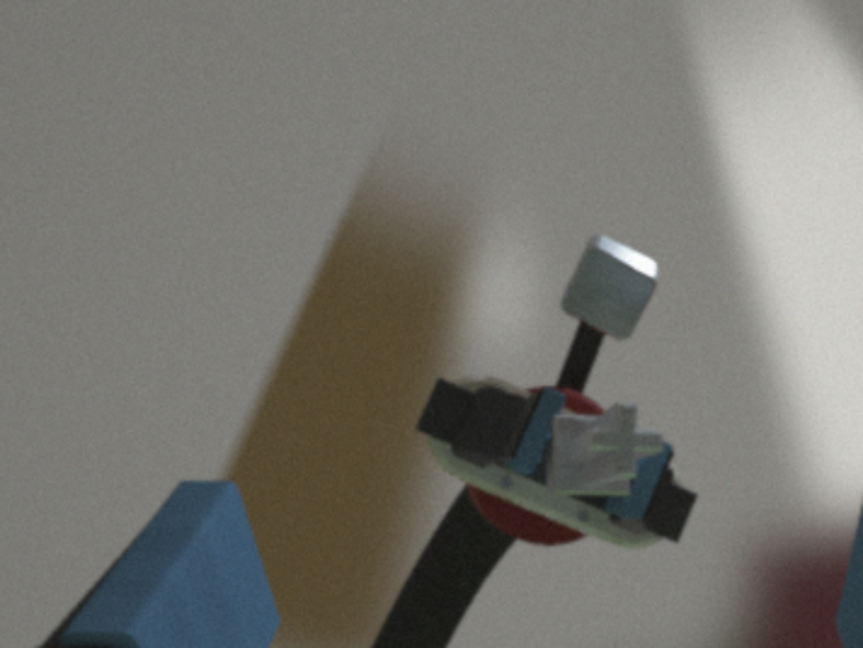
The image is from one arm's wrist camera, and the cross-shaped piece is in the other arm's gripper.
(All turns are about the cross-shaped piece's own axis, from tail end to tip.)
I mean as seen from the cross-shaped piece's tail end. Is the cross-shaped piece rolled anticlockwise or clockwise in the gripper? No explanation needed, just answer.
Clockwise
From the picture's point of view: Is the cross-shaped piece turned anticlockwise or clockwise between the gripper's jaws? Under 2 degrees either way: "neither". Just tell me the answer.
Anticlockwise
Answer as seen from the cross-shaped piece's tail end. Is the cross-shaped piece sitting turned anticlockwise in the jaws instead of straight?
No
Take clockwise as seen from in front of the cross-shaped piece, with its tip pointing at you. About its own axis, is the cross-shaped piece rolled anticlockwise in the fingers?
Yes
